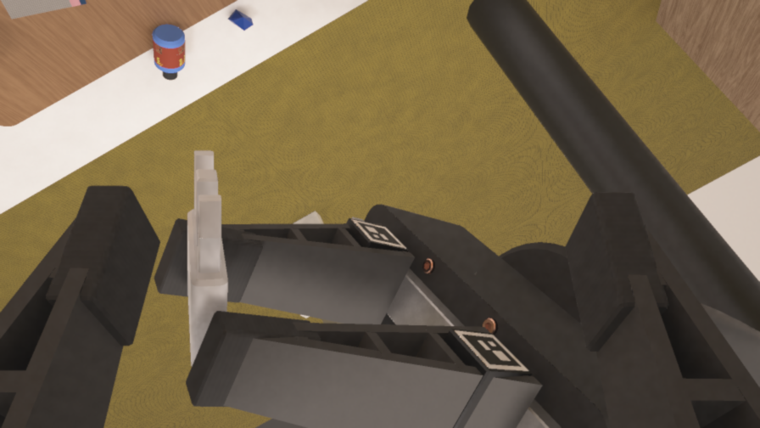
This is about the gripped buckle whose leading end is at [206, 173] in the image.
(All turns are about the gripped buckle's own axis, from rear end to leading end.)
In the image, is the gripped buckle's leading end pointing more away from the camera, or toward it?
Toward
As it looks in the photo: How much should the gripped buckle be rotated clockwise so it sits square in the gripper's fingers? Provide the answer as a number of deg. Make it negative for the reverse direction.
-10
